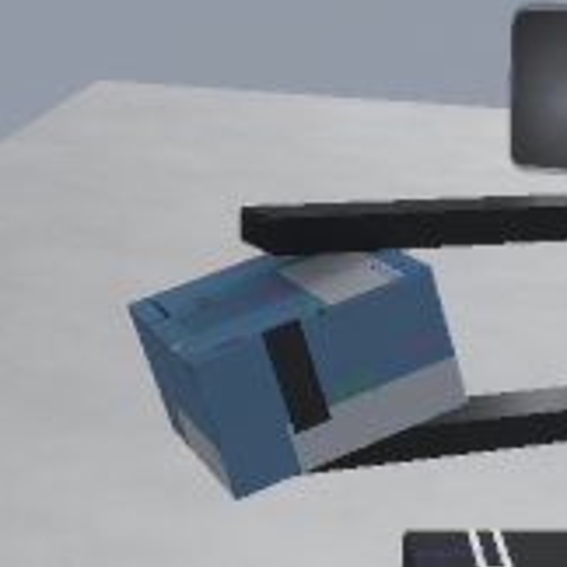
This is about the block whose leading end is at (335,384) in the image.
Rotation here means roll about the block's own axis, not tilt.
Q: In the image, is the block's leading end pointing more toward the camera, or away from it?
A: toward
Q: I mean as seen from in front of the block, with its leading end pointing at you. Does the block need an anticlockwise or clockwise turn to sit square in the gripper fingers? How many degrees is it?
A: 18° clockwise
